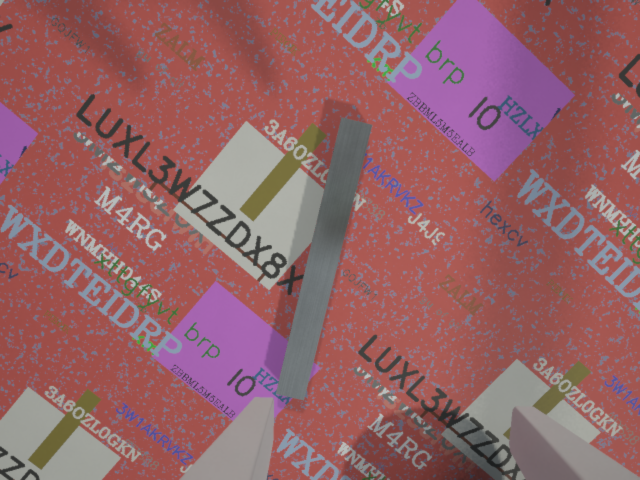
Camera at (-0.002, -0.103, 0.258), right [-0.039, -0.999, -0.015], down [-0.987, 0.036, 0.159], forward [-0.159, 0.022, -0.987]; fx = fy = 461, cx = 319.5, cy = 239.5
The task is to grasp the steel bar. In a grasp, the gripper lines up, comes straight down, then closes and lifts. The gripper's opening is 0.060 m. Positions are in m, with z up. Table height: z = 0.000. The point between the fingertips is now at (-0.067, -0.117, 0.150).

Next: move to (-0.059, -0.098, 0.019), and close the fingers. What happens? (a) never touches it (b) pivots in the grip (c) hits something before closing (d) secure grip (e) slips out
a
